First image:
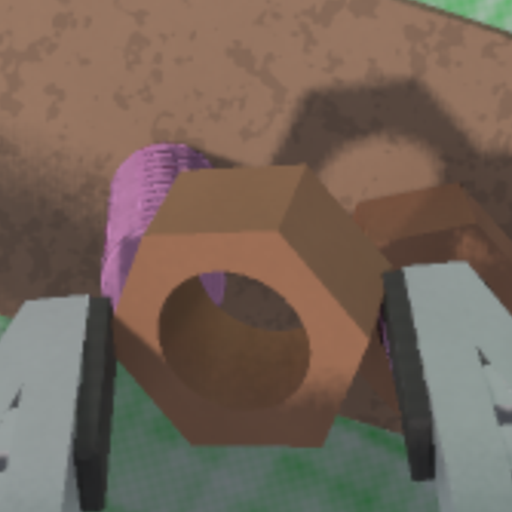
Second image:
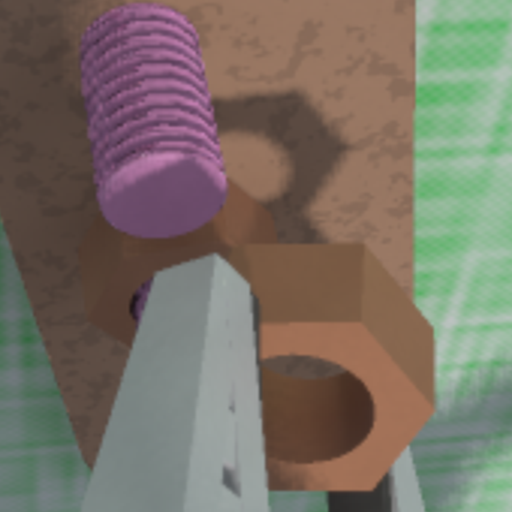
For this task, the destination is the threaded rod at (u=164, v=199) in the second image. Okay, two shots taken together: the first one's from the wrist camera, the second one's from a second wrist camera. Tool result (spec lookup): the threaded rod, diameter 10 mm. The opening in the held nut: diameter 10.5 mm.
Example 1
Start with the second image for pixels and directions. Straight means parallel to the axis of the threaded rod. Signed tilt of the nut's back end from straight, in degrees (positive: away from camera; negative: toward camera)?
-15°
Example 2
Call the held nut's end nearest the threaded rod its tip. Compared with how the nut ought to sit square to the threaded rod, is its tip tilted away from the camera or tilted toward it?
Away from the camera
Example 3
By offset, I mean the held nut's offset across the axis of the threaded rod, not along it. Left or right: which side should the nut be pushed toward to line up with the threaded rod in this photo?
left
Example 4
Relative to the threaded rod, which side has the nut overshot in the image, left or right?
Right
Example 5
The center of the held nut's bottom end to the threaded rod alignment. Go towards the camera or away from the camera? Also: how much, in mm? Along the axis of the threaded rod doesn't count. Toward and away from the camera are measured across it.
5.1 mm towards
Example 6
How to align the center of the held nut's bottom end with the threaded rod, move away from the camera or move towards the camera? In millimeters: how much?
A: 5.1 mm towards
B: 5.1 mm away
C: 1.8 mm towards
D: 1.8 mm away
A
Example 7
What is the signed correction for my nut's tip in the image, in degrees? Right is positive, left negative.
-13°
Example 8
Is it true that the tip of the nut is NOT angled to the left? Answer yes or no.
yes
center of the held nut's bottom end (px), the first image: x=265, y=266
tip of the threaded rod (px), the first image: x=163, y=284
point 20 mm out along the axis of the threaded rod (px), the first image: x=160, y=434
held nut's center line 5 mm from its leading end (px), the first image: x=247, y=309
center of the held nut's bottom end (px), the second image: x=305, y=327
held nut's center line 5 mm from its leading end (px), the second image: x=301, y=374
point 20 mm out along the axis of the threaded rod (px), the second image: x=203, y=429
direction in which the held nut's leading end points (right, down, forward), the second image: [0.11, -0.61, 0.78]
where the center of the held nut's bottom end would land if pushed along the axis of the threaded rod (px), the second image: x=280, y=219
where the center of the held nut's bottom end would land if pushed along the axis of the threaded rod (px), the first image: x=258, y=204
